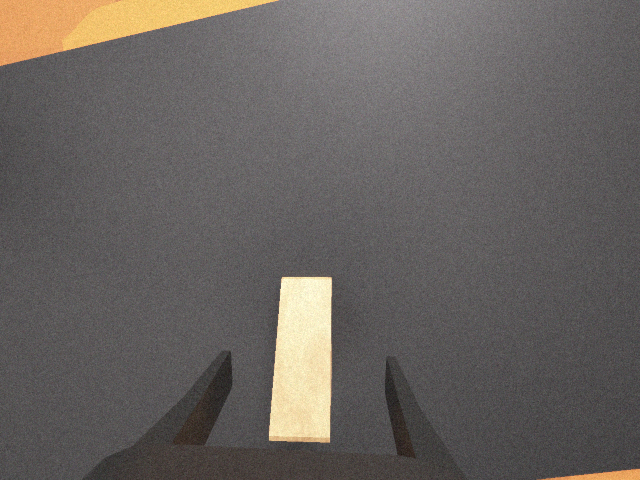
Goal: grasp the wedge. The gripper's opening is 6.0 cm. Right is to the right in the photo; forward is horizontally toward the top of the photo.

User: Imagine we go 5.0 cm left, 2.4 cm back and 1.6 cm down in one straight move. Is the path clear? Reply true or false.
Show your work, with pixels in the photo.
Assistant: Path of the gripper's tip: [307, 370] to [201, 395]
Height above the table: 2.7 cm to 1.1 cm
After 2.5 cm, a finger hits the wedge at [328, 441].
Answer: false
